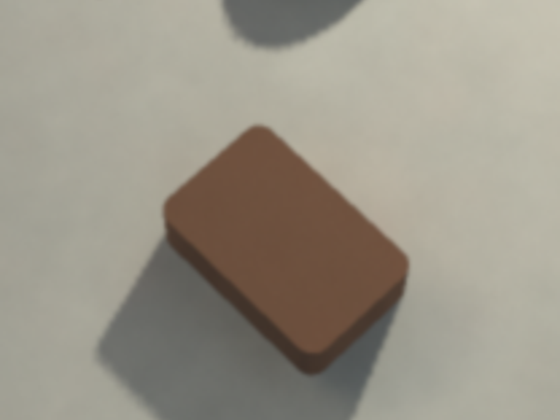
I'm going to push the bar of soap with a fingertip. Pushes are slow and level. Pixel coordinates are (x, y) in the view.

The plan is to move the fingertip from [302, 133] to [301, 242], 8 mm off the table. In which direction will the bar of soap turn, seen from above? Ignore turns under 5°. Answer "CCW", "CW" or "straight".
straight
